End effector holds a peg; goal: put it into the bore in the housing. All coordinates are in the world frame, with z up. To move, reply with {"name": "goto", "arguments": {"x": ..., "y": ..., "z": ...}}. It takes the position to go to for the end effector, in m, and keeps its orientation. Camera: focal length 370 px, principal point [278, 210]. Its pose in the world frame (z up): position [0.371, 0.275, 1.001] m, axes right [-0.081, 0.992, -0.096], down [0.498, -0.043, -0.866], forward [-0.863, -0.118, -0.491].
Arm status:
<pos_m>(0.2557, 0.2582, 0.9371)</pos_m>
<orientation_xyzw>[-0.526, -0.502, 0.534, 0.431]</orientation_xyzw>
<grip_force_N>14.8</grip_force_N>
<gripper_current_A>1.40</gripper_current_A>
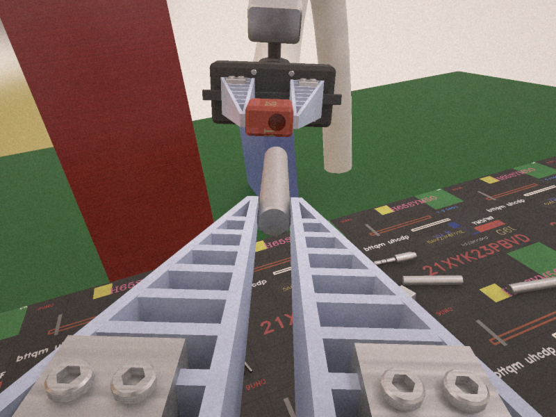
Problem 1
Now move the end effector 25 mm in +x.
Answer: {"name": "goto", "arguments": {"x": 0.2807, "y": 0.2582, "z": 0.9371}}

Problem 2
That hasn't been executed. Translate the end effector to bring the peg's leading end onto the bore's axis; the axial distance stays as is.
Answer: {"name": "goto", "arguments": {"x": 0.2556, "y": 0.2584, "z": 0.9390}}

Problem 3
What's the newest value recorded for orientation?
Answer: [-0.526, -0.502, 0.534, 0.431]
